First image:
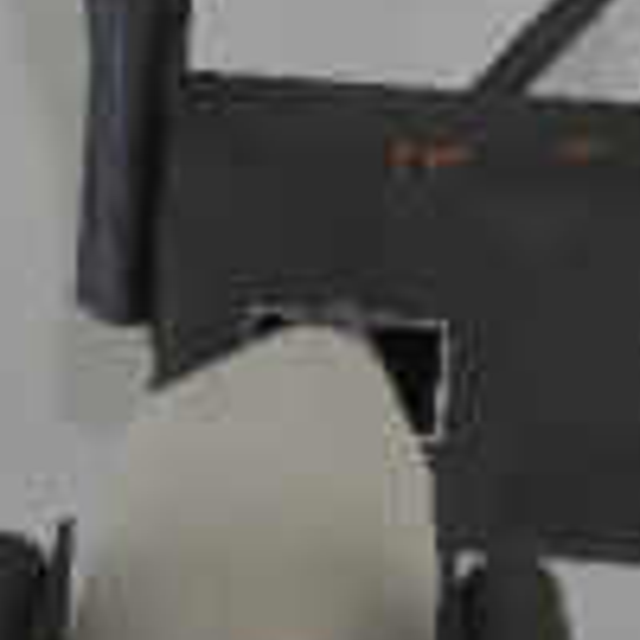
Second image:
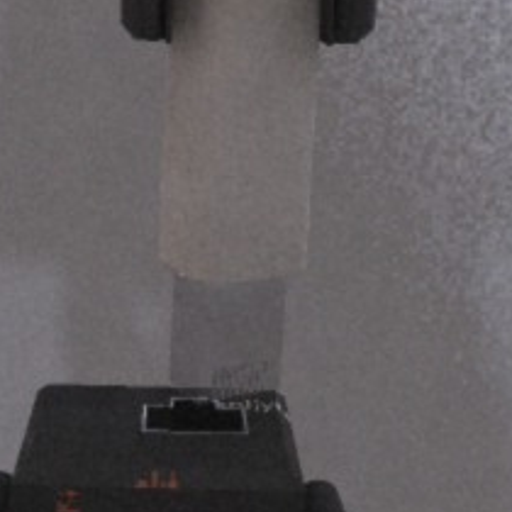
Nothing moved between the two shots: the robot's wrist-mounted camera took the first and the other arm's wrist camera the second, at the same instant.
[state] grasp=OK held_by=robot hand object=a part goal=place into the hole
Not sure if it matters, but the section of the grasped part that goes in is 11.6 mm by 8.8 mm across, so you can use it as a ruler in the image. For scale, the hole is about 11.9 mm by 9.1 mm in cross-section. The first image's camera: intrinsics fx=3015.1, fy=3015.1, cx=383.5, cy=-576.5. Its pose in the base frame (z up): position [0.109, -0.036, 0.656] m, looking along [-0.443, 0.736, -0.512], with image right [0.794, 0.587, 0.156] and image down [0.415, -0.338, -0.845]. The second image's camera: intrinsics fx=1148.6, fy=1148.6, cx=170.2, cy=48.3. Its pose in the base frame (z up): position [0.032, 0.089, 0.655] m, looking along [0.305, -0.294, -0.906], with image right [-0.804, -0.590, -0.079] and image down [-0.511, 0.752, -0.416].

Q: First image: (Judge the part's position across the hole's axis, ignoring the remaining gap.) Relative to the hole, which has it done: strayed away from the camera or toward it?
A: toward
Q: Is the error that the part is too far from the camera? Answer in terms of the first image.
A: No
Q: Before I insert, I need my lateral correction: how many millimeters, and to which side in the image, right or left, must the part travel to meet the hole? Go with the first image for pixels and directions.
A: 3.4 mm, right
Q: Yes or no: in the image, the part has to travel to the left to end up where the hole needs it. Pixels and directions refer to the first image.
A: No
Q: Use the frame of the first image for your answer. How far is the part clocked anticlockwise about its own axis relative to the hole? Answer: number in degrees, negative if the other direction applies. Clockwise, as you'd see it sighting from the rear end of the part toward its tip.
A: 30.1
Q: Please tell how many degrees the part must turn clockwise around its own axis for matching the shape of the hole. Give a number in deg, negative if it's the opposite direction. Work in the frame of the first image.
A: 30.1
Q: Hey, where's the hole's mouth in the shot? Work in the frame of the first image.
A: (344, 374)
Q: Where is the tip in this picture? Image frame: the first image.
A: (288, 383)
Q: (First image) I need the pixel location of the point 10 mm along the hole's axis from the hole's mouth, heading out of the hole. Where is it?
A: (344, 429)
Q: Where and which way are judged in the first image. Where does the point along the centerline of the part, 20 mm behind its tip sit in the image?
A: (273, 503)
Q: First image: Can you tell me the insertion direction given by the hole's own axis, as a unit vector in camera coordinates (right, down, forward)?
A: [-0.01, 0.00, 1.00]
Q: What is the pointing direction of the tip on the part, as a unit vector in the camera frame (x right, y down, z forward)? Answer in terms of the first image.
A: [0.01, -0.01, 1.00]
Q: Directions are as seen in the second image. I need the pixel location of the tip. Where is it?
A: (224, 388)
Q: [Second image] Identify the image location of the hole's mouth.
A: (194, 419)
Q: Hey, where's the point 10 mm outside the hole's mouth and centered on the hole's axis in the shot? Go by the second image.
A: (197, 339)
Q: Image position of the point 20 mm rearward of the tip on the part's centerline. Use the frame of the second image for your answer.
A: (233, 225)
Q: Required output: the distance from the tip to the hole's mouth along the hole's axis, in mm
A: 4.3
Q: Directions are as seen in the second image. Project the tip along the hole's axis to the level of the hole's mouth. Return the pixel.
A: (223, 422)
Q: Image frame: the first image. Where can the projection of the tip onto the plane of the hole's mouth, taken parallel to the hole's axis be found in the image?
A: (290, 361)
